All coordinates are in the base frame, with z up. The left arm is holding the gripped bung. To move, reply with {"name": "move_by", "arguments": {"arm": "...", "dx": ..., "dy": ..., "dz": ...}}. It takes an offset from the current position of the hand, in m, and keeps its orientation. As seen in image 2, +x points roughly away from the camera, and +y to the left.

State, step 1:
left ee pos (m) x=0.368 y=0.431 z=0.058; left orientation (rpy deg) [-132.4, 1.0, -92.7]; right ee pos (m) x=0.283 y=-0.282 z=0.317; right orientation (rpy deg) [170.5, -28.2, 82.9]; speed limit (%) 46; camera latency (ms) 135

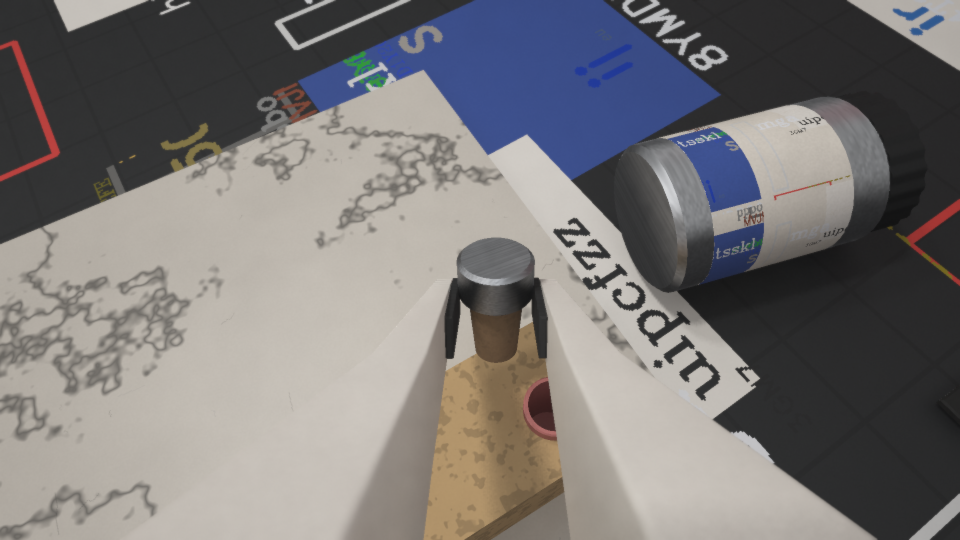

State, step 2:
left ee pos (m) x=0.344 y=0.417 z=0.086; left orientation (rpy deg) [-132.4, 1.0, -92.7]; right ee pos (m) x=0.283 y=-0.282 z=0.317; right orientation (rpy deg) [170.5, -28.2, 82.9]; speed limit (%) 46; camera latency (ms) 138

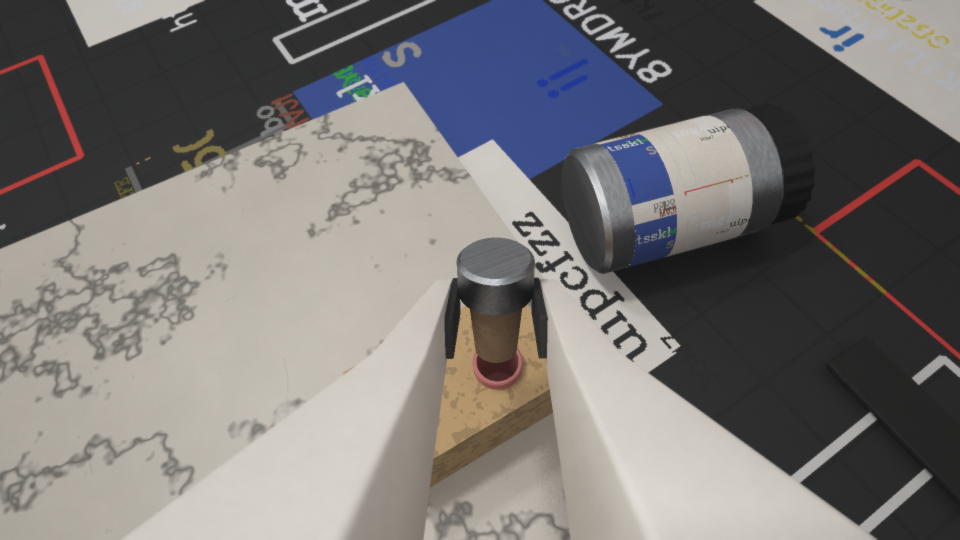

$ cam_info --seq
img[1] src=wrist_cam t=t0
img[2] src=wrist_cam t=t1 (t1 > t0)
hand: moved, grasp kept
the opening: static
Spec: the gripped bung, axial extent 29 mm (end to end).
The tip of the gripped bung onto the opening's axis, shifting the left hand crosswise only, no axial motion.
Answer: {"name": "move_by", "arguments": {"arm": "left", "dx": 0.011, "dy": 0.000, "dz": 0.000}}
